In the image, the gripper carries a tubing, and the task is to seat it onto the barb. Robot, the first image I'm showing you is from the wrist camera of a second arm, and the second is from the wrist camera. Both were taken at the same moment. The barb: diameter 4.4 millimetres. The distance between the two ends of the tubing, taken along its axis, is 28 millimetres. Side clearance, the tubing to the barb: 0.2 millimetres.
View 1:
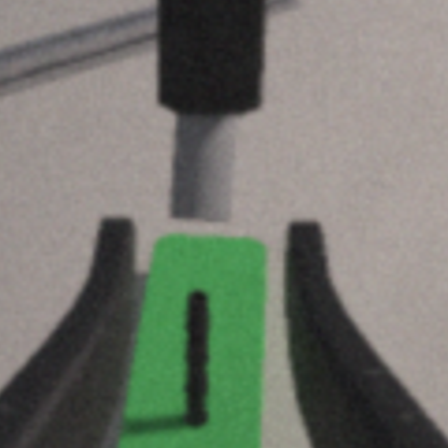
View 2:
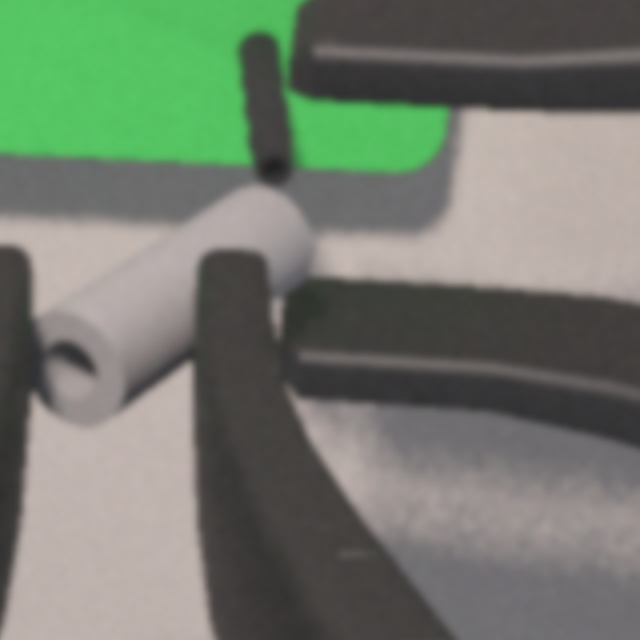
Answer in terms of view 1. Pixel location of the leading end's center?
(199, 220)

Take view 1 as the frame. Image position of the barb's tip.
(198, 295)

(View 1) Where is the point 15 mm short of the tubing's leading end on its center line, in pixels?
(205, 120)

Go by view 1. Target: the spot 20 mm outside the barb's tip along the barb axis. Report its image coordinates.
(199, 188)

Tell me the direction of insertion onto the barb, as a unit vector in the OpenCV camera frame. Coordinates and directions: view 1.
[-0.02, 0.80, 0.60]

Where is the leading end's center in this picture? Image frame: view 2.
(265, 238)

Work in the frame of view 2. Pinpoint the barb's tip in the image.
(274, 169)

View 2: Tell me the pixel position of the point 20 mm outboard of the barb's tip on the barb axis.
(287, 277)

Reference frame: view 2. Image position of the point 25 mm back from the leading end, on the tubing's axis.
(93, 354)

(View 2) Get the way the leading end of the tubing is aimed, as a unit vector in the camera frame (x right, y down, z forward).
[0.56, -0.38, 0.74]

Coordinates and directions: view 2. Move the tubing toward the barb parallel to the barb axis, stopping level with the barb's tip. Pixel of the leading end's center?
(258, 169)

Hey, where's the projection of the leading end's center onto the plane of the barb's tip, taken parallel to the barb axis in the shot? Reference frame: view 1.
(198, 290)

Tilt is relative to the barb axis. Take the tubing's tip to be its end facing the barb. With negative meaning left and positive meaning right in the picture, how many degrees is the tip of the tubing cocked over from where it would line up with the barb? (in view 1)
-2°

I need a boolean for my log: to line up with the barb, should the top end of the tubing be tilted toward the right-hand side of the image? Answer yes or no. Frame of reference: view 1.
no

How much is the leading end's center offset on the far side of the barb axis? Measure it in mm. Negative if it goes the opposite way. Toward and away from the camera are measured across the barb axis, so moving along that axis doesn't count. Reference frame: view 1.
1.4

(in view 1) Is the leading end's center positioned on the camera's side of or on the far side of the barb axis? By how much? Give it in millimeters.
Far side, 1.4 mm

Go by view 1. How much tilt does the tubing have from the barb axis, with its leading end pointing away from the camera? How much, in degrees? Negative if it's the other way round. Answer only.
-34

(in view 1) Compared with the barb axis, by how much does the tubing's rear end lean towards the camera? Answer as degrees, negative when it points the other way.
-34

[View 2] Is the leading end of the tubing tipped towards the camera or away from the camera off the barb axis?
Away

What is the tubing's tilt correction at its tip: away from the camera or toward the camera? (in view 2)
The tip needs 8° toward the camera.
